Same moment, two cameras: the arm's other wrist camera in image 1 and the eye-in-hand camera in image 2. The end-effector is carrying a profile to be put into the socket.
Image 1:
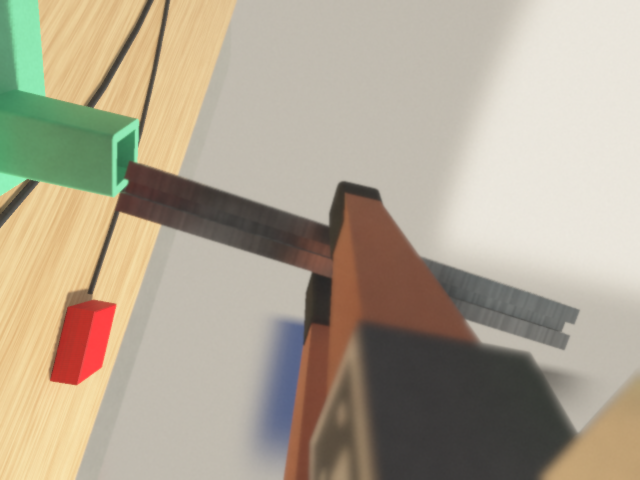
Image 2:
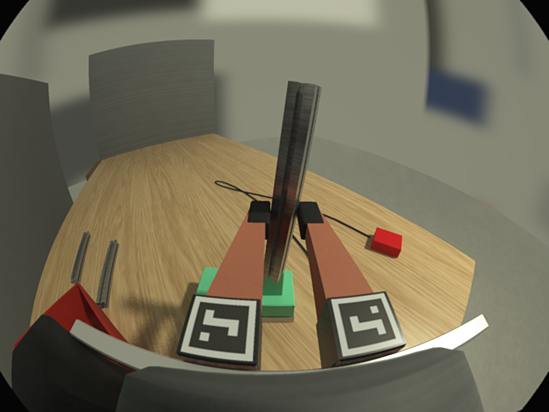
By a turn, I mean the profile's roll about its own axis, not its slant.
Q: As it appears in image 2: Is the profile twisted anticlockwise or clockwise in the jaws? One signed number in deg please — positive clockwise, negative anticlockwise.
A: 25

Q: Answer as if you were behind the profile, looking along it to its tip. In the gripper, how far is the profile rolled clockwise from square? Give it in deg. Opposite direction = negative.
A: 25

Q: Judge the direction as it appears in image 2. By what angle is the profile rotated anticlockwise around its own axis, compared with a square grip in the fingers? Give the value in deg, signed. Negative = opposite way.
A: -25
